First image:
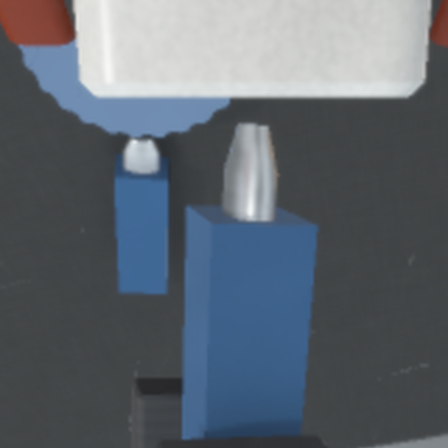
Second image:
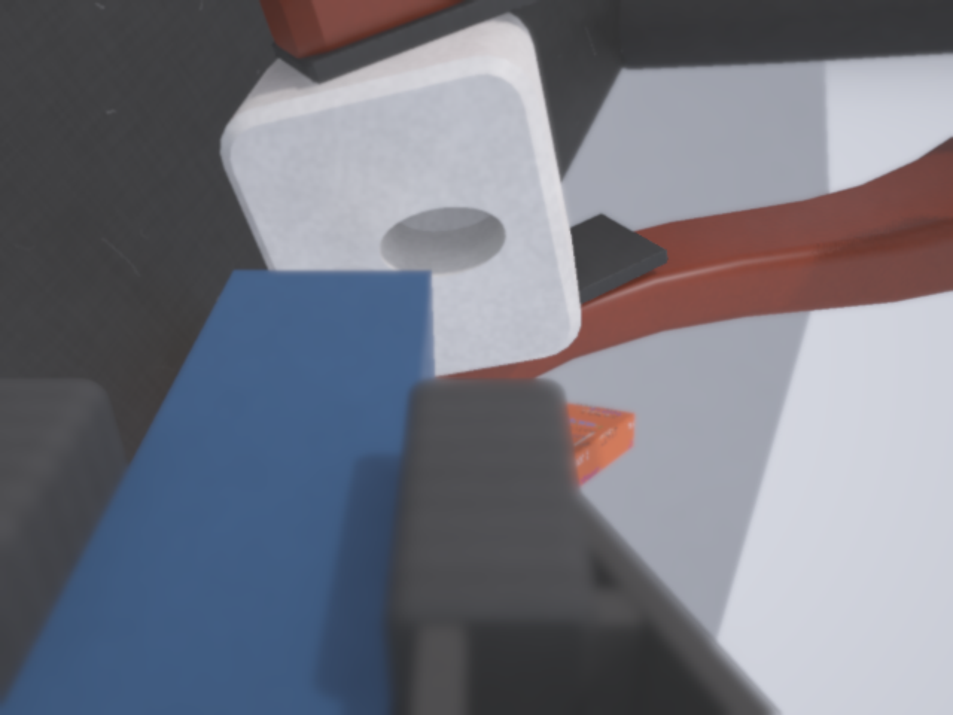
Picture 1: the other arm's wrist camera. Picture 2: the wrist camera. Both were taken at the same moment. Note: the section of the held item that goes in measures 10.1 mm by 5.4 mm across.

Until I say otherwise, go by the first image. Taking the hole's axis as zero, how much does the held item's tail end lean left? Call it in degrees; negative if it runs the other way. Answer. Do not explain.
3
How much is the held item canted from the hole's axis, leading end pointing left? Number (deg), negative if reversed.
-3
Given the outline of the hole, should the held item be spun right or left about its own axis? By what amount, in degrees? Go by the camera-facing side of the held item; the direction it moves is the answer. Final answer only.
13 deg left
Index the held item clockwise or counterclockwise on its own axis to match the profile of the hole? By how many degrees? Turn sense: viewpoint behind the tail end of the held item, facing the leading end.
13 deg counterclockwise
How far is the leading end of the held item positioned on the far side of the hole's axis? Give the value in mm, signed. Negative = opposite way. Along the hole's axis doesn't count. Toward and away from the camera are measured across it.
8
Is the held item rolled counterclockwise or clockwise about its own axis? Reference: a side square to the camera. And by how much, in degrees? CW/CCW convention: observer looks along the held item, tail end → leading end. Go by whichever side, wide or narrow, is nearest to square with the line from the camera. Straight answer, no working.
14 deg clockwise
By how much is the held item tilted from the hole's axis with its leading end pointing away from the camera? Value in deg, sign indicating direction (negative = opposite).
2
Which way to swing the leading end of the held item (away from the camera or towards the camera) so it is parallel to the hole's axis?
Towards
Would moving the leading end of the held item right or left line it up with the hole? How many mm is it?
0 mm
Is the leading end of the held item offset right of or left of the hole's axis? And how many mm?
0 mm
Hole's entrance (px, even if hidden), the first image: x=251, y=91
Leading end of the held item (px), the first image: x=253, y=124
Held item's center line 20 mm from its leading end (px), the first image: x=243, y=316
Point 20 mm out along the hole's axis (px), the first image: x=252, y=302
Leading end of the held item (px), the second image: x=353, y=280
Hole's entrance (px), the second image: x=442, y=243
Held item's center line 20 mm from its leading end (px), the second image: x=317, y=416
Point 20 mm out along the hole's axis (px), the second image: x=424, y=380
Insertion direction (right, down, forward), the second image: [0.03, -0.59, 0.81]
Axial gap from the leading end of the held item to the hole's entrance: 3 mm
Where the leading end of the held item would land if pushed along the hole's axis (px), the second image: x=358, y=260
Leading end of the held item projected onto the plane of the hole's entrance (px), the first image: x=253, y=87
